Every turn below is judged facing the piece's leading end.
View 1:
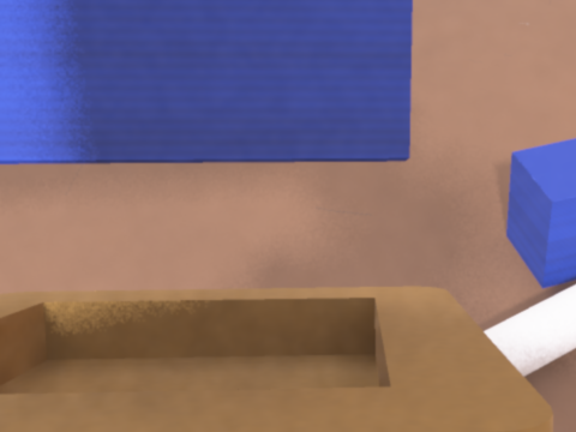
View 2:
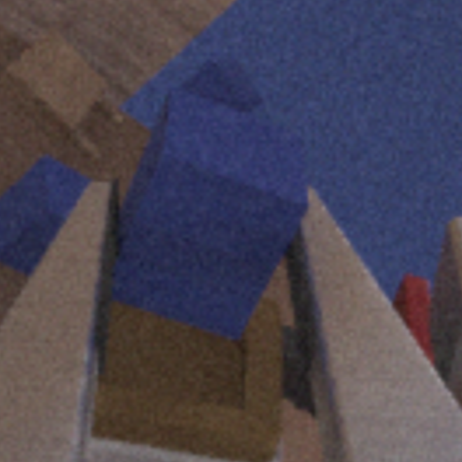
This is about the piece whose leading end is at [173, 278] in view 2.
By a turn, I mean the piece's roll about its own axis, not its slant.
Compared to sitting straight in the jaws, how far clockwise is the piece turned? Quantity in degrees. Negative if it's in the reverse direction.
-2

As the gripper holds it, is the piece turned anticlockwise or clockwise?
Anticlockwise
